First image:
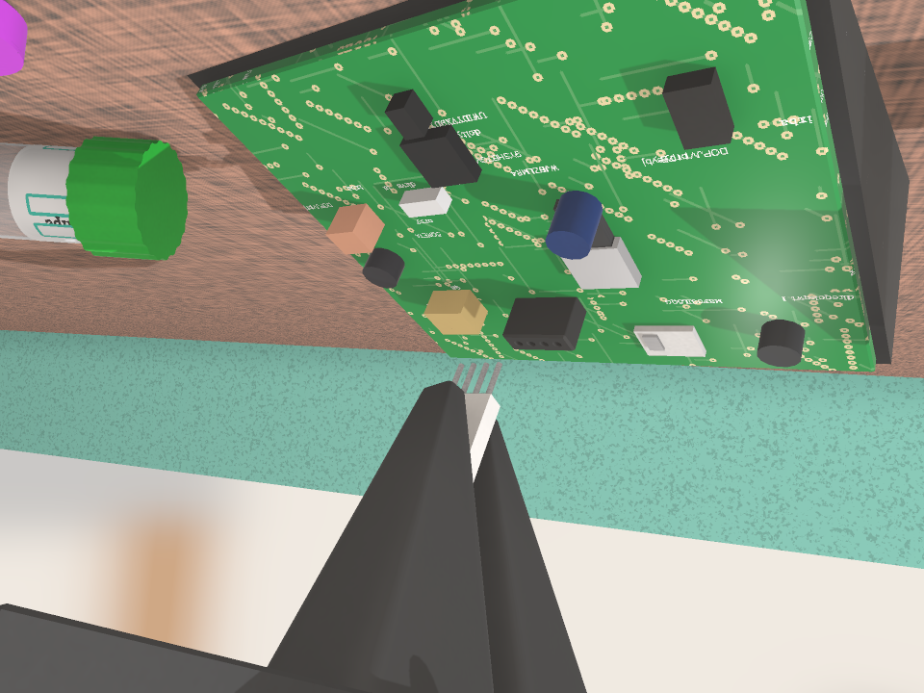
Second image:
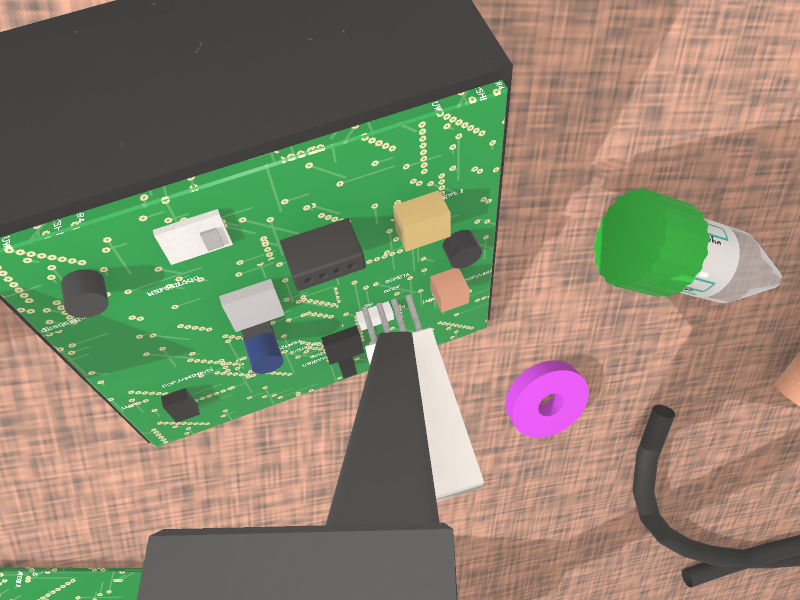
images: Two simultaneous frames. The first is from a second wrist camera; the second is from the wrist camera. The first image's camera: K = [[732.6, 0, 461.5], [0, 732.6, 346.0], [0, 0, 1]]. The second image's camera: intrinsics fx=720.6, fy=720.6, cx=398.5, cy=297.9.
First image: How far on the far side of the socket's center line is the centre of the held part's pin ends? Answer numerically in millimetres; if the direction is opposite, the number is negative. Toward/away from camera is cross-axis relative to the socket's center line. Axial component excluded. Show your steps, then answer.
The first image: tip at (480, 364), socket at (537, 344)
The second image: tip at (386, 302), socket at (330, 273)
Let g be the gap along the axis, d the offset away from the first image's camera, and s the offset to the right in the first image
s ≈ -8.1 mm
In the first image it looks 6.3 mm out along the axis: 0.89 g + 0.45 d + 0.02 s = 6.3
In the second image it looks 7.9 mm out along the axis: 0.83 g - 0.43 d - 0.36 s = 7.9
Solving: g = 6.6 mm, d = 1.2 mm
Answer: +1.2
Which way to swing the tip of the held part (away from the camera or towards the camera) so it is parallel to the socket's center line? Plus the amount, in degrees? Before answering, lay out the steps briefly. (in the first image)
Tip at (480, 364)
10 mm back along its center line: (461, 413)
If it were straight, that would be at (461, 416)
The difference has a component of 2.9 px towards the camera
At about 2.08 px/mm, that's 2.9 / 2.08 = 1.4 mm
Its tail end leans asin(1.4 / 10) = 8° that way, so its tip points away from the camera
Answer: 8° towards
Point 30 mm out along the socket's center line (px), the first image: (483, 508)
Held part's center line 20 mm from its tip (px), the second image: (421, 413)
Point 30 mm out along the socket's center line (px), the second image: (392, 432)
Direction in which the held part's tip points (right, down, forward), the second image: [-0.28, -0.87, 0.41]
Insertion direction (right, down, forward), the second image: [-0.35, -0.79, 0.51]
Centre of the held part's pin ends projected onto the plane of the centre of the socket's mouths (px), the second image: (373, 271)
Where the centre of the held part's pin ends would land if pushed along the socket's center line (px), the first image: (492, 331)
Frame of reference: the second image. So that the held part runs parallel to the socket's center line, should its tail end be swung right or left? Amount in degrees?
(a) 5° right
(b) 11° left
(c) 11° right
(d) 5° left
a
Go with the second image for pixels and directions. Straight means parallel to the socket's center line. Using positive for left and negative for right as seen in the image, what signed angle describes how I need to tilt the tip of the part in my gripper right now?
5°
